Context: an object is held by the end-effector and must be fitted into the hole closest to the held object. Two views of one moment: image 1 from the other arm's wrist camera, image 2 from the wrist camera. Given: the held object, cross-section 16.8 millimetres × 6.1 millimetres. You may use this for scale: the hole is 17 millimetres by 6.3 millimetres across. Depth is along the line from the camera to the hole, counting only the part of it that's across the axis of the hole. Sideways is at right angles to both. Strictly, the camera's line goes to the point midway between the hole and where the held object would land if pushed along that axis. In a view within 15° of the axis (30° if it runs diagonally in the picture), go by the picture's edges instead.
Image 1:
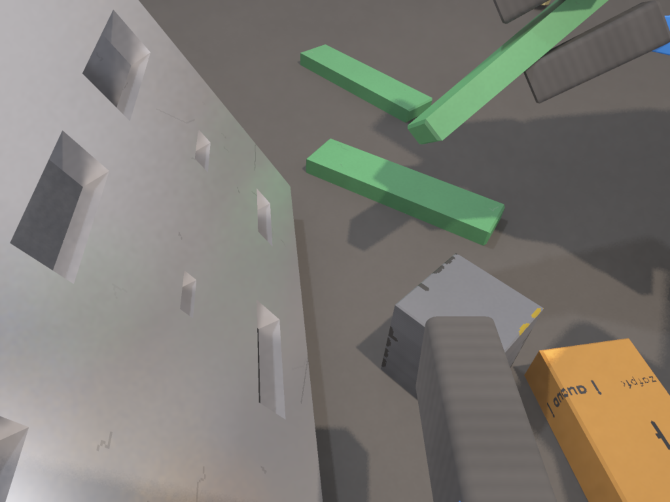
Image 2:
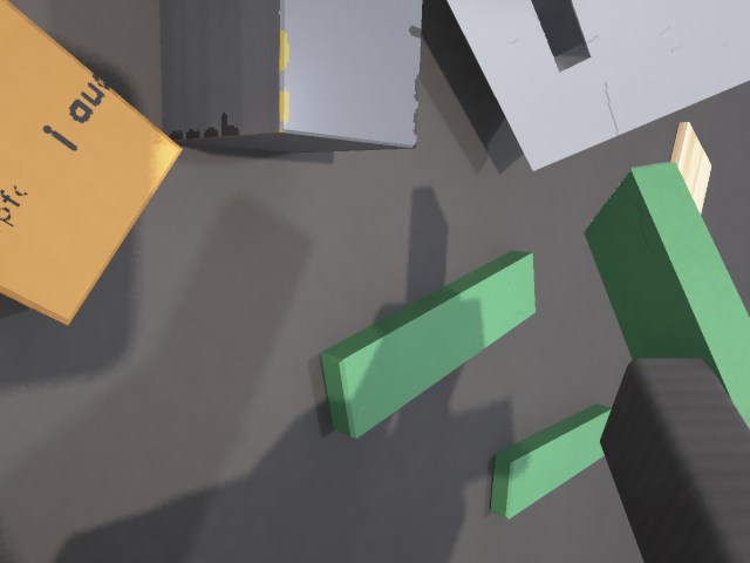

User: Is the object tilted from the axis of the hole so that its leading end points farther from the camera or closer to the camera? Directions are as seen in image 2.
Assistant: closer

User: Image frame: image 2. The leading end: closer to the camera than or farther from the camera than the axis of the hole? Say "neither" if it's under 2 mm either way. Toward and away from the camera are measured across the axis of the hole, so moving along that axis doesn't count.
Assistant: neither

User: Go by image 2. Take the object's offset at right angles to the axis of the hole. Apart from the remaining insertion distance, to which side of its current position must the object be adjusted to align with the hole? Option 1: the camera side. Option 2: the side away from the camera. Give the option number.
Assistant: 1

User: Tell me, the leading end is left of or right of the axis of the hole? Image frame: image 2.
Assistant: left

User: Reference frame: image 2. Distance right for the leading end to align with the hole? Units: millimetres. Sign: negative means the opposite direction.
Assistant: 0.8

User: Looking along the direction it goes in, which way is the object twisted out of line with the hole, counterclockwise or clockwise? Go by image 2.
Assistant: It's twisted 31° clockwise out of line.

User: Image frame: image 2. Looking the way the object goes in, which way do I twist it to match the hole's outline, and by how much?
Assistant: Counterclockwise, 31°
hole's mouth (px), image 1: (264, 216)
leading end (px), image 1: (421, 134)
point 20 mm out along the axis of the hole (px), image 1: (330, 182)
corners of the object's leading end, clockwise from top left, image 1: (407, 129), (424, 123), (437, 140), (419, 143)
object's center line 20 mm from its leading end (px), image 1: (485, 80)
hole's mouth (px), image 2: (561, 29)
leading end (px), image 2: (623, 196)
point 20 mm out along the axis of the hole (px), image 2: (586, 88)
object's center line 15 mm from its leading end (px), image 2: (665, 293)
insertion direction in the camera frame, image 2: [0.00, -0.77, 0.64]
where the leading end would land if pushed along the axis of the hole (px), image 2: (559, 36)
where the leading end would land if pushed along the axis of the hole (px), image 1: (265, 215)
